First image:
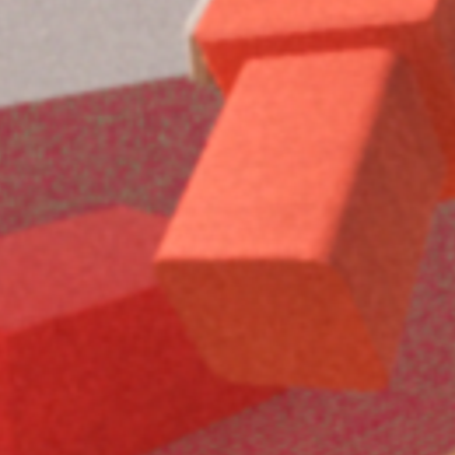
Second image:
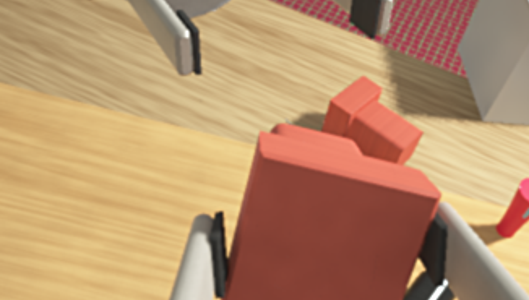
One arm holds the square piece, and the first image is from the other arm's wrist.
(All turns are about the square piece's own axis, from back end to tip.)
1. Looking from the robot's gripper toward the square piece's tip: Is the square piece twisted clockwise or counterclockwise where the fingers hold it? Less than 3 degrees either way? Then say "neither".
clockwise
